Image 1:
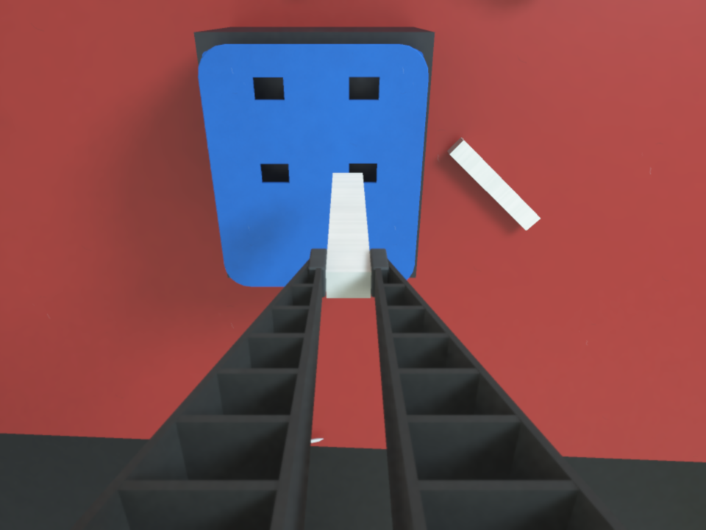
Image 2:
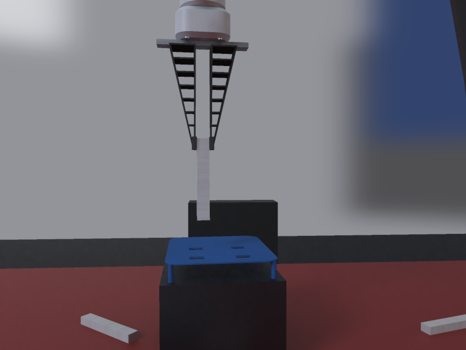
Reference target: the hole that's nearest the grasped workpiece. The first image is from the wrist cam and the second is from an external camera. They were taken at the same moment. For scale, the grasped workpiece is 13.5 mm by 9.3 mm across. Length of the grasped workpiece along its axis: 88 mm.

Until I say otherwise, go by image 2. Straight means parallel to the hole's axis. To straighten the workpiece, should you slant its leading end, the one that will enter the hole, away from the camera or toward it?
away
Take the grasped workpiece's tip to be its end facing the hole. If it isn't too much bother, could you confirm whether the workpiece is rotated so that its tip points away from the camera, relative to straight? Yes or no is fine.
No
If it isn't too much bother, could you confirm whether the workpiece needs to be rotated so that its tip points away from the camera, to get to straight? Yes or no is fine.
Yes
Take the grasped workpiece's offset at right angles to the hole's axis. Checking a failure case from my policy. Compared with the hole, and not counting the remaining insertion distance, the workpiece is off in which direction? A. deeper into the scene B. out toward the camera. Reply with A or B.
B
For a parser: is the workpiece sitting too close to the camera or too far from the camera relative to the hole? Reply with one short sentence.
It is too close to the camera.
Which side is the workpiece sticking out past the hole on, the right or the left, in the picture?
right
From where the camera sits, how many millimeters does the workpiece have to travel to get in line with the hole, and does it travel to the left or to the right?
8 mm, to the left
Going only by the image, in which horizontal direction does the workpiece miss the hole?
Rightward
